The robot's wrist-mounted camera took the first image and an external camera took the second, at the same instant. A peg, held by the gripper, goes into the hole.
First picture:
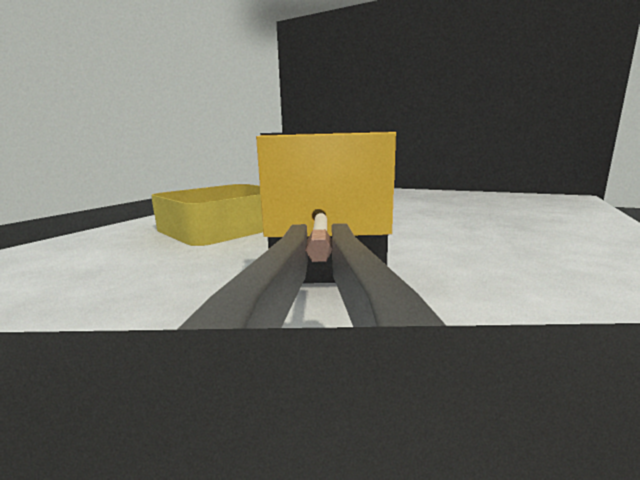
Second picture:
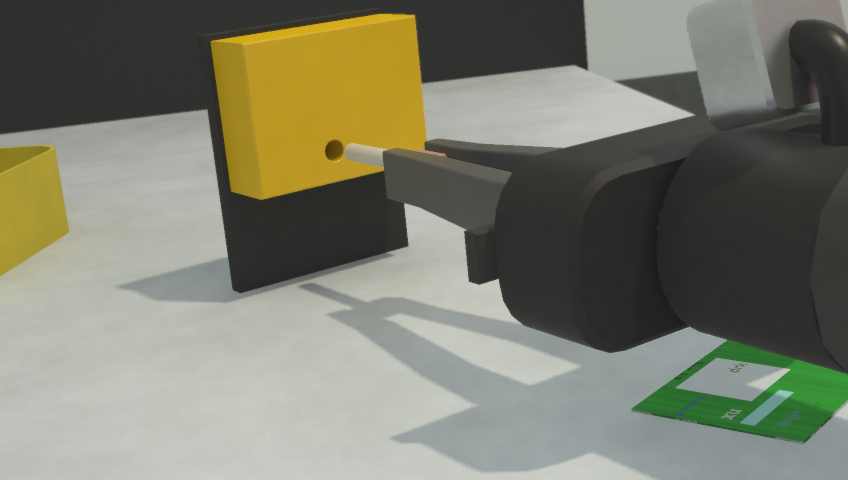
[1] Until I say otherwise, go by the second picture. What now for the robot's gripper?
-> Shift the peg 0.9 mm toward the bottom of the picture and 1.3 mm nearer to the camera. Then push it straight in.
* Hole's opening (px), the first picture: (318, 216)
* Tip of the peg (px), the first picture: (320, 219)
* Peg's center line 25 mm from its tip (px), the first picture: (320, 229)
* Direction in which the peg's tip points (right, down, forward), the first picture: [0.02, -0.28, 0.96]
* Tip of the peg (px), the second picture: (351, 151)
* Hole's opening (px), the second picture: (335, 150)
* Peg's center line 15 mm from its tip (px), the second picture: (371, 155)
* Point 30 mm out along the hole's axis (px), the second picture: (374, 158)
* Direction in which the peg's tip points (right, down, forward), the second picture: [-0.58, -0.16, 0.80]
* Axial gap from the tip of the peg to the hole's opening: 10.6 mm
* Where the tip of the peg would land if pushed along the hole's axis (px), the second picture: (338, 149)
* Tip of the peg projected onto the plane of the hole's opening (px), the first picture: (321, 215)
